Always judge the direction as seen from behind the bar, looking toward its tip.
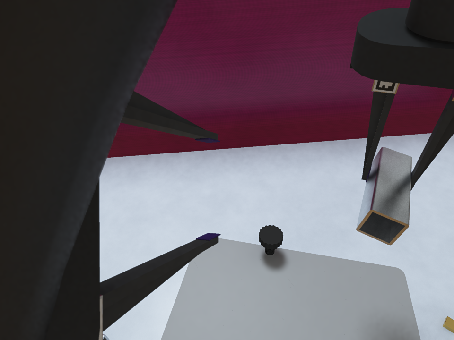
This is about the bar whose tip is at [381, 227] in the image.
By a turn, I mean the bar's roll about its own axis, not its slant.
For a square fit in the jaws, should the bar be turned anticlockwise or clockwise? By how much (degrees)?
11° clockwise
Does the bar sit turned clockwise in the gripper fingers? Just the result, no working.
No
